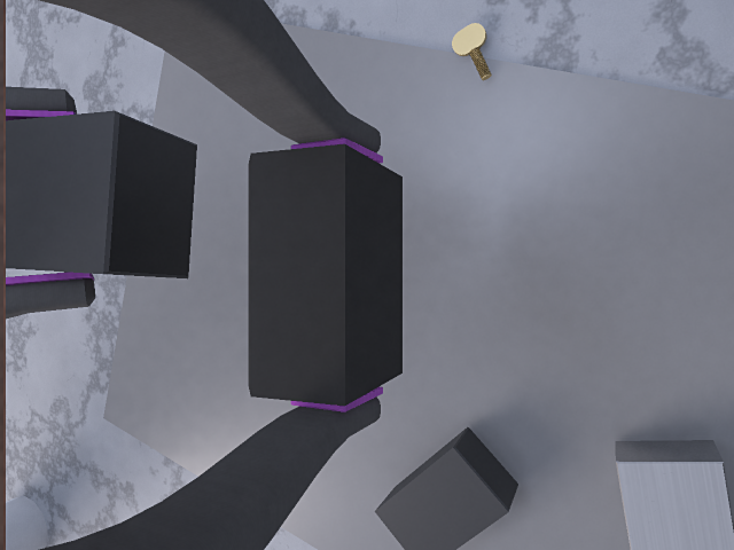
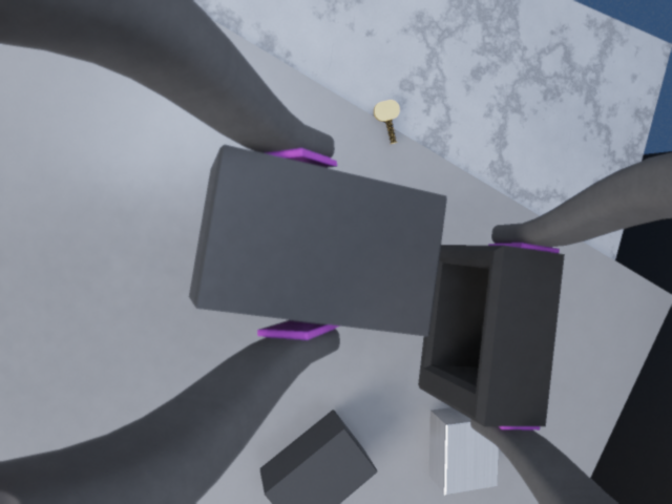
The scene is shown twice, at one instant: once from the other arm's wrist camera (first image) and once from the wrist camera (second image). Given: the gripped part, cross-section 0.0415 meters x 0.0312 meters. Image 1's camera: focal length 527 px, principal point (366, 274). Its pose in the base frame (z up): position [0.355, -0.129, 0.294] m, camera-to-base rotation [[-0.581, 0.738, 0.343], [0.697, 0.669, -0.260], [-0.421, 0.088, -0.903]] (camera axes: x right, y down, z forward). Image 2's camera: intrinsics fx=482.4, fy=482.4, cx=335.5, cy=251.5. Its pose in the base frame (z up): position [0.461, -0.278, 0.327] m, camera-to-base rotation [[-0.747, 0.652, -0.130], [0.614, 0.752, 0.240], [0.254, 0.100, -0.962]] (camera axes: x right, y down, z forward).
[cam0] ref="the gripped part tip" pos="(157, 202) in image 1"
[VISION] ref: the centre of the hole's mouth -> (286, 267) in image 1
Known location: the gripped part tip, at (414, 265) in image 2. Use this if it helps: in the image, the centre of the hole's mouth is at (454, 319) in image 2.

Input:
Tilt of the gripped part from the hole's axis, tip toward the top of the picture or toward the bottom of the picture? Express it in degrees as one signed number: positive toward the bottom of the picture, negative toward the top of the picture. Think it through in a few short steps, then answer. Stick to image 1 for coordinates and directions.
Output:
Tip at (157, 202)
50 mm back along its center line: (32, 203)
If it were straight, that would be at (32, 210)
The difference has a component of 7.1 px toward the top of the picture
At about 3.22 px/mm, that's 7.1 / 3.22 = 2.2 mm
Its back end leans asin(2.2 / 50) = 3° that way, so its tip points toward the bottom of the picture
Final answer: +3
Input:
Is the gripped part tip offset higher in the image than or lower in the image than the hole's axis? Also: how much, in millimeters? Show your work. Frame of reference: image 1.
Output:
Tip at (157, 202), hole at (286, 267)
Gap along the axis ≈ 29.9 mm
Pushed straight in, it lands at (248, 196)
Its miss has a component of 71.9 px toward the top of the picture
Scale that way ≈ 3.64 px/mm
Offset = 71.9 / 3.64 = 19.8 mm
Final answer: Higher, 19.8 mm
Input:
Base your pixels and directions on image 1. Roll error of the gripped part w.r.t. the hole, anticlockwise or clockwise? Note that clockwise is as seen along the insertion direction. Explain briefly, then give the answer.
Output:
Across its tip, its midline runs from (152, 273) to (162, 132)
Matched to the hole, that would run from (154, 273) to (159, 131)
So it's rolled about 3° anticlockwise
Final answer: Anticlockwise
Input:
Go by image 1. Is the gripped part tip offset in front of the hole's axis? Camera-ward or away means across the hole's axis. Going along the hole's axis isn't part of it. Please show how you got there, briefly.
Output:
Image 1: tip at (157, 202), hole at (286, 267)
Image 2: tip at (414, 265), hole at (454, 319)
Let g be the gap along the axis, d the offset away from image 1's camera, and s the offset downward in image 1
s ≈ -19.7 mm
In image 1 it looks 35.5 mm out along the axis: 0.86 g - 0.5 d - 0.04 s = 35.5
In image 2 it looks 13.4 mm out along the axis: 0.84 g + 0.54 d + 0.1 s = 13.4
Solving: g = 29.9 mm, d = -18.0 mm
Final answer: Yes
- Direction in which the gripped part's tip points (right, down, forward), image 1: [0.93, 0.04, -0.37]
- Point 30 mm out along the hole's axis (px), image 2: (382, 313)
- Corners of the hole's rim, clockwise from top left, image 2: (438, 262), (486, 265), (472, 387), (426, 364)
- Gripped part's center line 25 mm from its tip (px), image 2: (341, 253)
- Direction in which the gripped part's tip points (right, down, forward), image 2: [0.93, 0.16, 0.32]
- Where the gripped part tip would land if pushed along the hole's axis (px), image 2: (491, 275)
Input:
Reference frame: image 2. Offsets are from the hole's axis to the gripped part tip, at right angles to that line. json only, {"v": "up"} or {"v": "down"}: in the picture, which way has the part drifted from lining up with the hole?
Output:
{"v": "up"}
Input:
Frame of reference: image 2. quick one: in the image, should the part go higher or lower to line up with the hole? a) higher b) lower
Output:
b
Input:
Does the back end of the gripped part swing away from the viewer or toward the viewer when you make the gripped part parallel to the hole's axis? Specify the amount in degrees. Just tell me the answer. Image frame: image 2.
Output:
0°
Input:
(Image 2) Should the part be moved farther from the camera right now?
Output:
Yes
